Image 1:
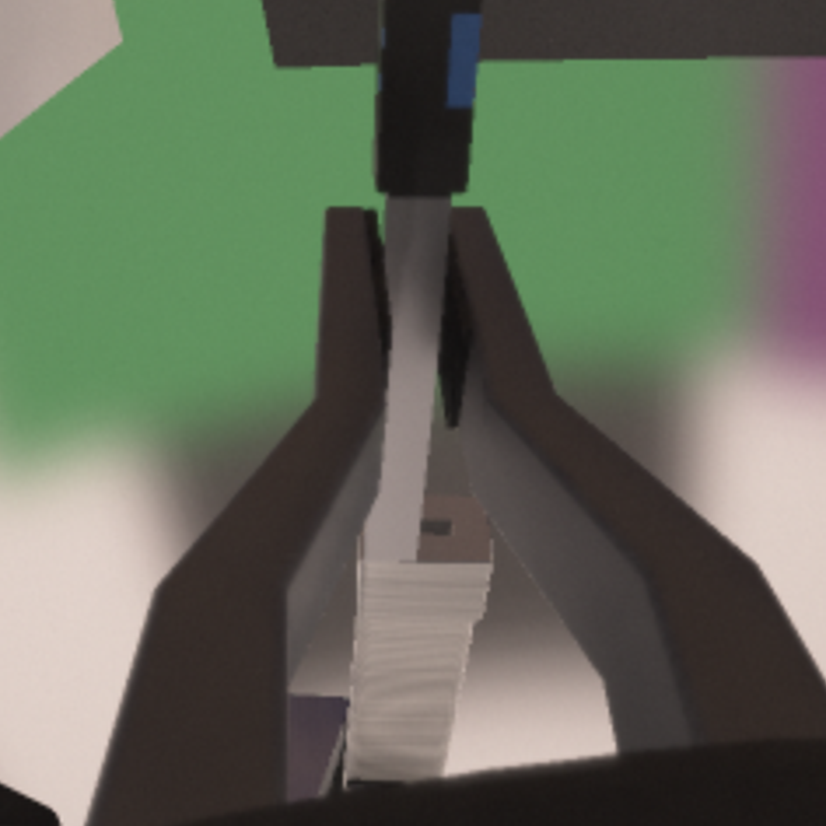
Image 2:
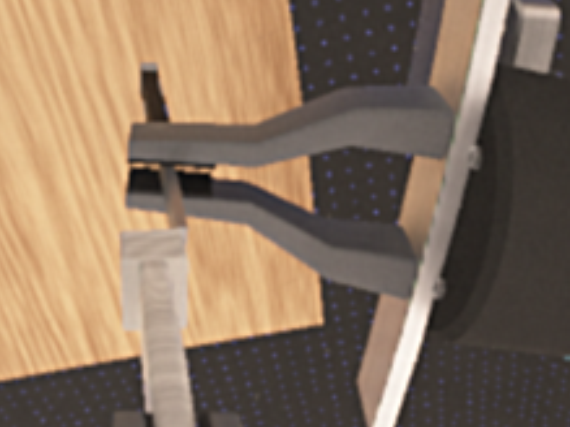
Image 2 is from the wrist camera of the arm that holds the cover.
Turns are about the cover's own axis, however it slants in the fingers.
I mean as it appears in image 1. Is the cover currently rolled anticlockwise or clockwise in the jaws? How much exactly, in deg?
clockwise, 3.9 degrees
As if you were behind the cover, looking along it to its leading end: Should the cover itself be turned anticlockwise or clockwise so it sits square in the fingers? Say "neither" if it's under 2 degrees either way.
clockwise
